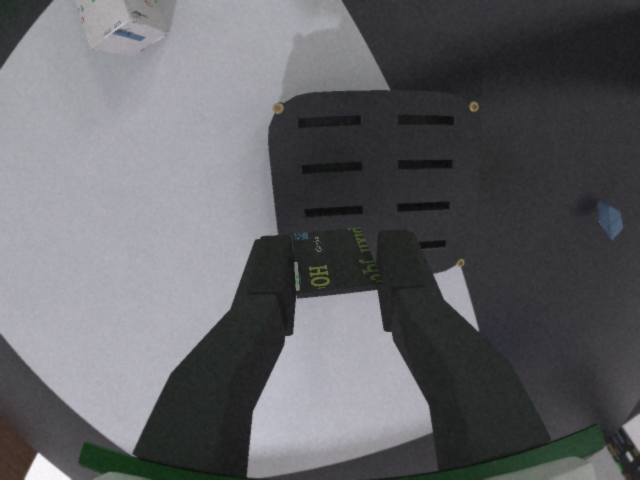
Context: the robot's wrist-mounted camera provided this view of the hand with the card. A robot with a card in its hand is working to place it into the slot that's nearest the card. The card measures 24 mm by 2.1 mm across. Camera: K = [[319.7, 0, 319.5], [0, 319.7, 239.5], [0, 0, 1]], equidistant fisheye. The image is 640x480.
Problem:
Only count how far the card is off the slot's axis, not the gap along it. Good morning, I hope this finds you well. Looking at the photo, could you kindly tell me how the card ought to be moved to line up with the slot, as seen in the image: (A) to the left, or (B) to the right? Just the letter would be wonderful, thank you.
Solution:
B
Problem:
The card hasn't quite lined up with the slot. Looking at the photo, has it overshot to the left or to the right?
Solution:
It has overshot to the left.
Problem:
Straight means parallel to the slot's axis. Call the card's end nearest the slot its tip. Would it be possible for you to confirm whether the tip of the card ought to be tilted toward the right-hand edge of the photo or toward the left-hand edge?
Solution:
It ought to be tilted toward the right-hand edge.
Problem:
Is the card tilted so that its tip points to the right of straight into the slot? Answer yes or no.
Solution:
no
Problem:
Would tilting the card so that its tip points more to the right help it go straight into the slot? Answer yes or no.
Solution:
yes
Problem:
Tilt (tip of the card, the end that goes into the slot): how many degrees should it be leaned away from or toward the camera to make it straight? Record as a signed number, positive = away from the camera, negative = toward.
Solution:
7.2°
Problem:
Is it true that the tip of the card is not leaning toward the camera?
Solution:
No
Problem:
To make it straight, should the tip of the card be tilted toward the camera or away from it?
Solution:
The tip should be tilted 7.2° away from the camera.
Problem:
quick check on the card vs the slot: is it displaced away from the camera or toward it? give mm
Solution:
toward the camera, 3.2 mm
